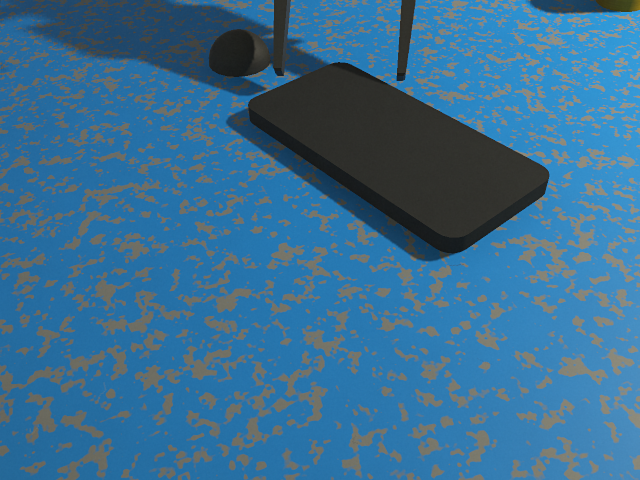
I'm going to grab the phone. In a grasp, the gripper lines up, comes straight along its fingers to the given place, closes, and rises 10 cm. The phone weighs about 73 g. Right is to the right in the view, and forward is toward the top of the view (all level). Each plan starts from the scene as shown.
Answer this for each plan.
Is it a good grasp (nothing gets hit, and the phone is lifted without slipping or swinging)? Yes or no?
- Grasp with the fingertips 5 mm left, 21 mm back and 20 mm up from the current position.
No
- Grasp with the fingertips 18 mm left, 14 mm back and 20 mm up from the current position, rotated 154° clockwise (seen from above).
No
